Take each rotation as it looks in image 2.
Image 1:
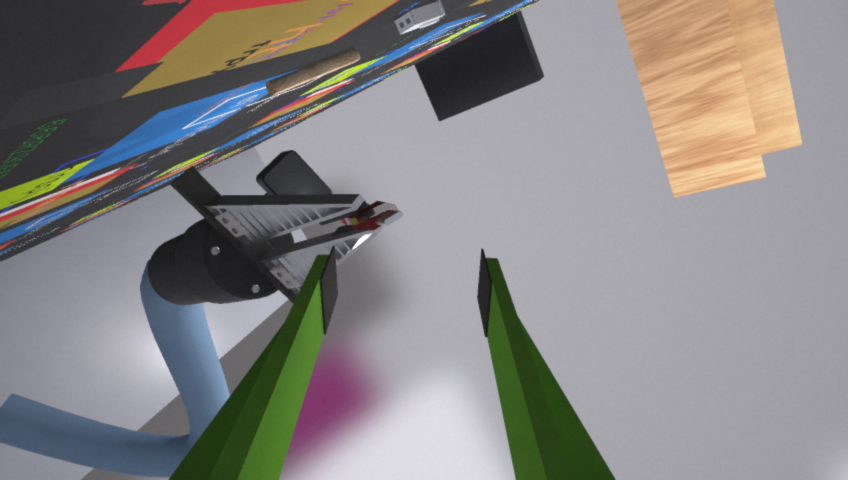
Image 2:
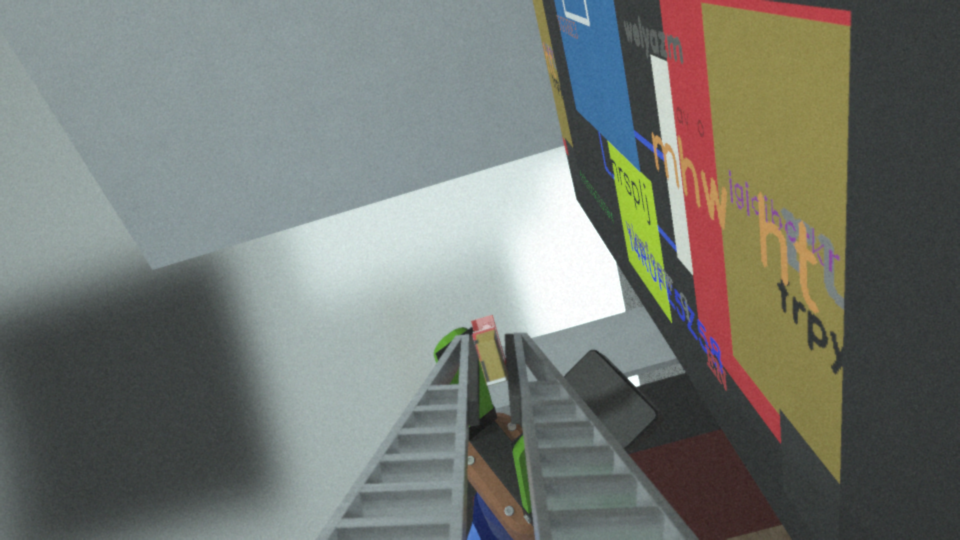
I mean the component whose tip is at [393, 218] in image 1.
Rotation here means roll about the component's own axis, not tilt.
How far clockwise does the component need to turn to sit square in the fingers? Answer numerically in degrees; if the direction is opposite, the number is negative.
14

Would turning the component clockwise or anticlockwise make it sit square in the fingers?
Clockwise
